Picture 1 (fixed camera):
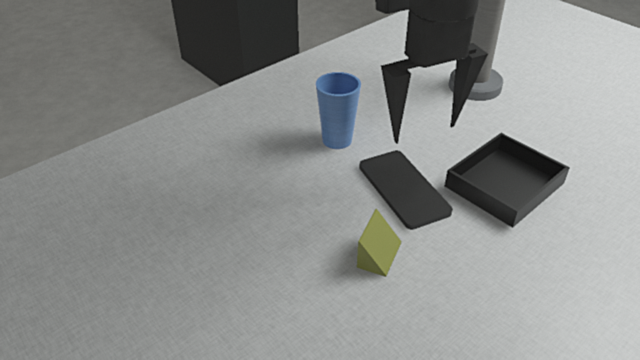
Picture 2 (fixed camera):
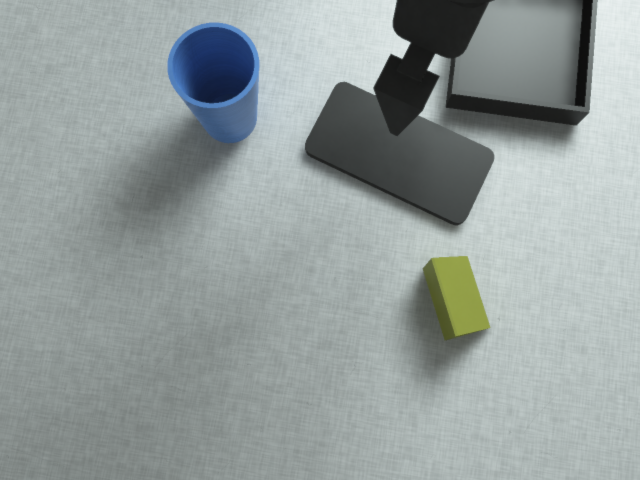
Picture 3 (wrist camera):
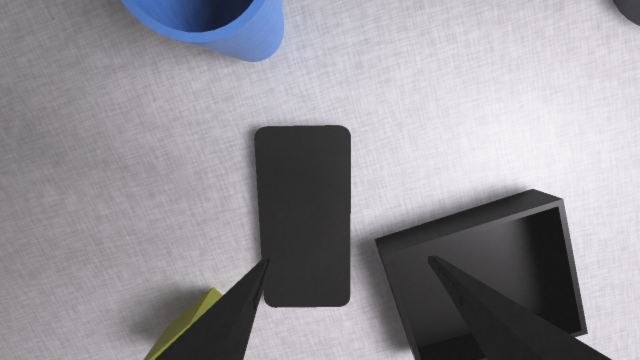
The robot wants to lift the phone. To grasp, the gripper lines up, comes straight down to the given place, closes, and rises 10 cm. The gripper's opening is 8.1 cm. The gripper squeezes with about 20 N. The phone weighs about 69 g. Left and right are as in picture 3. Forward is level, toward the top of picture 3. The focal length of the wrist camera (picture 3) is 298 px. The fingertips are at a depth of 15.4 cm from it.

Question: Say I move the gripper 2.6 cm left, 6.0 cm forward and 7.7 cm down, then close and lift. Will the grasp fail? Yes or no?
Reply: No

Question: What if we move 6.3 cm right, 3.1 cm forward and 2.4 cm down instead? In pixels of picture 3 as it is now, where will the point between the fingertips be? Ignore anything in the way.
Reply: [457, 191]

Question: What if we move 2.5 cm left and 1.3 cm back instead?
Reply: [301, 282]

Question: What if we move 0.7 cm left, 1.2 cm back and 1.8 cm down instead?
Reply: [333, 265]

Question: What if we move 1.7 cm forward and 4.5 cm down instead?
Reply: [343, 204]

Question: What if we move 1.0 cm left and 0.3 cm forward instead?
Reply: [329, 255]

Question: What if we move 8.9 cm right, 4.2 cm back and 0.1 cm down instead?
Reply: [510, 331]

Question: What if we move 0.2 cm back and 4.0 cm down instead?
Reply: [343, 234]
